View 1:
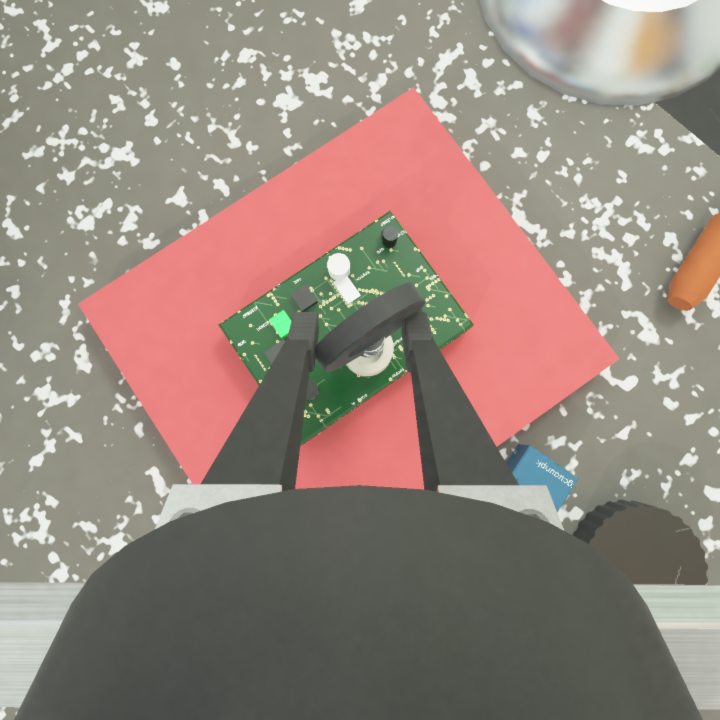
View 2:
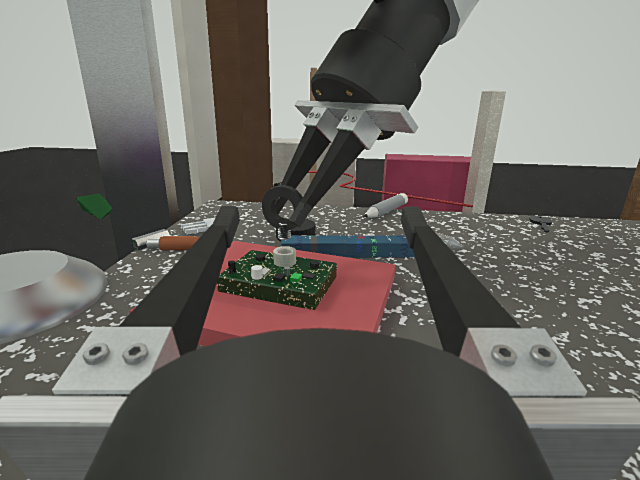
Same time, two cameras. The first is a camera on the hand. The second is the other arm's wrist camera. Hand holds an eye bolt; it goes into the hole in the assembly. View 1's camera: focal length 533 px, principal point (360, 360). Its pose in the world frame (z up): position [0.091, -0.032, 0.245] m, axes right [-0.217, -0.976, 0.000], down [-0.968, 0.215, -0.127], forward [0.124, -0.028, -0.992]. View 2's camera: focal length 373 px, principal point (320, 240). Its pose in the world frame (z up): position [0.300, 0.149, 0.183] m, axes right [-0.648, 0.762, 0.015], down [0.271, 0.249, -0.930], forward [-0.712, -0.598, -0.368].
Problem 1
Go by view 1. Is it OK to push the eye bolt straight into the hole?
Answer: Yes. It's lined up and straight, so push it straight in.
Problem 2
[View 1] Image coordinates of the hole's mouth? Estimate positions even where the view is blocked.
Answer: (367, 347)
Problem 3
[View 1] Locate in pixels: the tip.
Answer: (368, 342)
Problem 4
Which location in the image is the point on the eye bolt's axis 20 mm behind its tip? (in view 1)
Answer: (369, 330)
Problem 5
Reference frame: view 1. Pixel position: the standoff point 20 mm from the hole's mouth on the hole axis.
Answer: (368, 337)
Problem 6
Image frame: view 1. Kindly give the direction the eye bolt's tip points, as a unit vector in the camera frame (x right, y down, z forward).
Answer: [0.00, 0.13, 0.99]
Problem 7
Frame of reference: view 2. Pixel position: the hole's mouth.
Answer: (284, 250)
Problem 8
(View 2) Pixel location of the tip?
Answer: (284, 237)
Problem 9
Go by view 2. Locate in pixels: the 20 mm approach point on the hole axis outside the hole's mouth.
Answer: (284, 226)
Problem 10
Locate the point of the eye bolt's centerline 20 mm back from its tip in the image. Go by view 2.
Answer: (283, 212)
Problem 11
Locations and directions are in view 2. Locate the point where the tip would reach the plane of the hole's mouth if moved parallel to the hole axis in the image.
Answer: (284, 250)
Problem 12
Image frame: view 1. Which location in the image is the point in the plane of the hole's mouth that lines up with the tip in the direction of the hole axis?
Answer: (367, 347)
